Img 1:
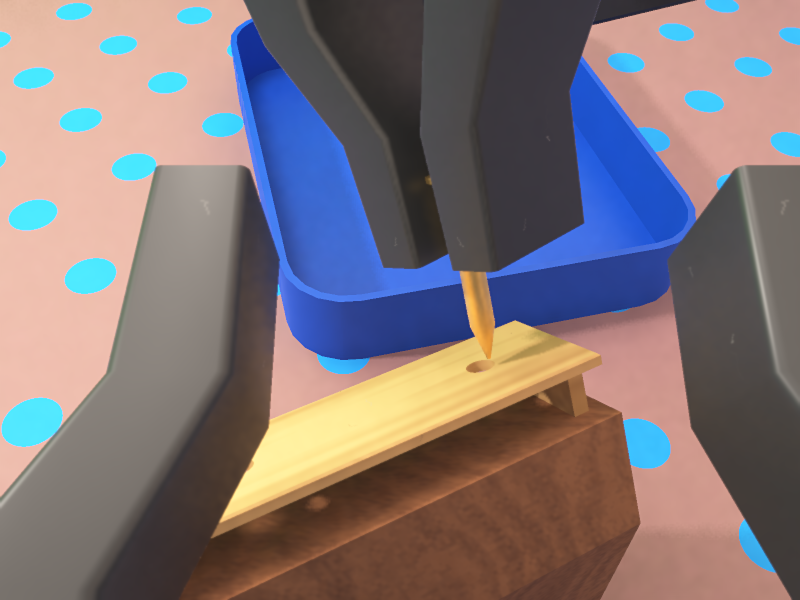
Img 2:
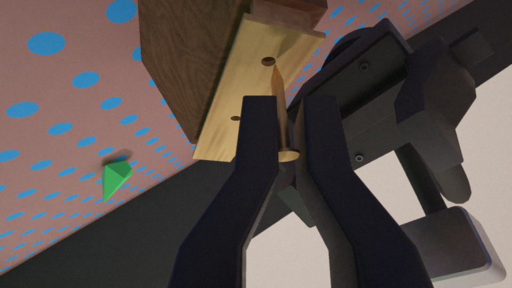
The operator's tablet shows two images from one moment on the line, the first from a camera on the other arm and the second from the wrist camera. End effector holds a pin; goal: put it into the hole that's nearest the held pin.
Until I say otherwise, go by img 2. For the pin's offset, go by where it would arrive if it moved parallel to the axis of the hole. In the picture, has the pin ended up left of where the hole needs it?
No
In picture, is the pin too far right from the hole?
Yes
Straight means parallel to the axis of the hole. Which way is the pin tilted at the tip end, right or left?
Left
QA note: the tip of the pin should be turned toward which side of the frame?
Right
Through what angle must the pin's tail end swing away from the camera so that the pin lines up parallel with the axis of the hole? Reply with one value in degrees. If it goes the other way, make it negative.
0
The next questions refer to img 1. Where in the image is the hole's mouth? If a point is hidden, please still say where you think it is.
(480, 366)
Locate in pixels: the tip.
(488, 358)
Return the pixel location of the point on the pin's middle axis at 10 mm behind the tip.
(478, 305)
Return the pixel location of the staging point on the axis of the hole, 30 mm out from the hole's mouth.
(443, 201)
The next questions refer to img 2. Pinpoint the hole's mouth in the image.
(268, 61)
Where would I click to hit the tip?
(275, 65)
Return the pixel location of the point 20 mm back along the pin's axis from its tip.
(280, 117)
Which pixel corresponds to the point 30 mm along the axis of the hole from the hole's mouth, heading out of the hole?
(271, 141)
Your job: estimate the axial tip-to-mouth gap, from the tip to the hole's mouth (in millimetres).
1.7
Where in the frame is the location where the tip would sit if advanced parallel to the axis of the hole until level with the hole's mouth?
(275, 61)
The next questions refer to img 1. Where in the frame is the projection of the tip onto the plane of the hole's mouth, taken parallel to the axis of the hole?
(490, 367)
